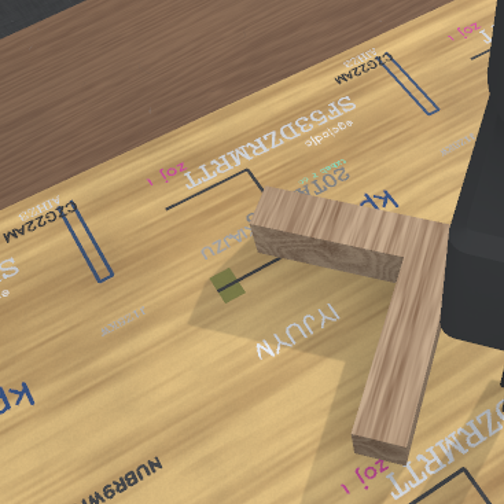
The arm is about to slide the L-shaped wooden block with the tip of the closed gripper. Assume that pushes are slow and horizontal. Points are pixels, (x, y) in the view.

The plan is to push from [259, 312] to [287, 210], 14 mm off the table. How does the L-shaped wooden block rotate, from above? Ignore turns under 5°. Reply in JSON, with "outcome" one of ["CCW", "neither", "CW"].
{"outcome": "CW"}
